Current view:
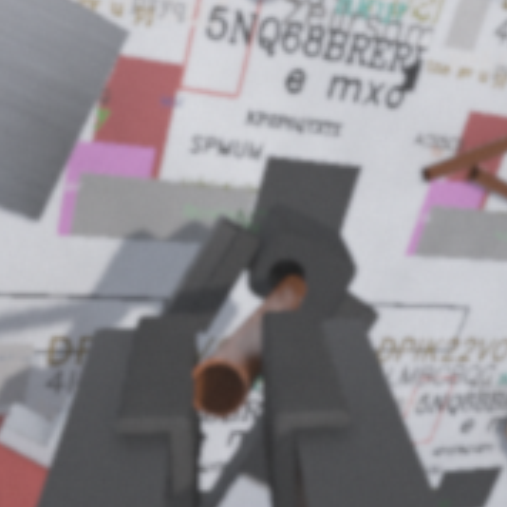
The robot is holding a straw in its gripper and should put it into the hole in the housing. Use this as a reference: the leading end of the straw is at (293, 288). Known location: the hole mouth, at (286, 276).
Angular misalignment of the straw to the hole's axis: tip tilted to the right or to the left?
right
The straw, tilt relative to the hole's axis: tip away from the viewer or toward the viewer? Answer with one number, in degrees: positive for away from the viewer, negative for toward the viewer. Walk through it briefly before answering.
Tip at (293, 288)
50 mm back along its center line: (281, 304)
If it were straight, that would be at (307, 351)
The difference has a component of 49.1 px toward the viewer
At about 3.94 px/mm, that's 49.1 / 3.94 = 12.5 mm
Its tail end leans asin(12.5 / 50) = 14° that way, so its tip points away from the viewer
Answer: 14
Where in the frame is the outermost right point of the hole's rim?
(305, 272)
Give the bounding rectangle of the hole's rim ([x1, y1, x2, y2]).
[268, 258, 305, 294]
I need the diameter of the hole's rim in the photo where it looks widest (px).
37 px
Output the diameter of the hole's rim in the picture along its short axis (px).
35 px
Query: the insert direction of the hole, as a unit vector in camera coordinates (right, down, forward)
[0.01, -0.40, 0.92]
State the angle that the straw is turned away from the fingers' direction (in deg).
16°
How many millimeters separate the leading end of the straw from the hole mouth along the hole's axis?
Hard to tell at this size: about 0 to 14 mm. A closer look would help.
